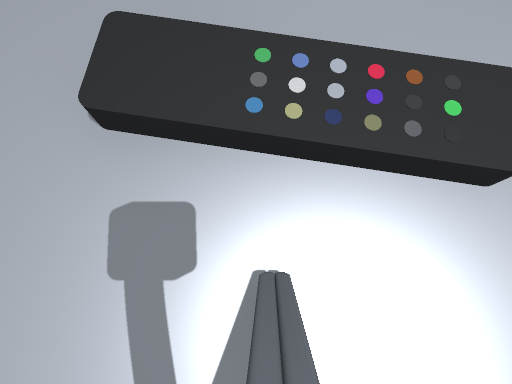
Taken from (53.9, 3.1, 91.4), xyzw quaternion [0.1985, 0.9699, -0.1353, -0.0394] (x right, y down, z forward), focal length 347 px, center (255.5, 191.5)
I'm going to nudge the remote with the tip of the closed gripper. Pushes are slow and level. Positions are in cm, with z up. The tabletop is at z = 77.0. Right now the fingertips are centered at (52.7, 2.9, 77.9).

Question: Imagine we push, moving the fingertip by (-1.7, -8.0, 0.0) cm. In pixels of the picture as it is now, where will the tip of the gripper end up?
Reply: (235, 89)

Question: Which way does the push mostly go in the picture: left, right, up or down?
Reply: up

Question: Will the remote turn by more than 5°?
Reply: Yes
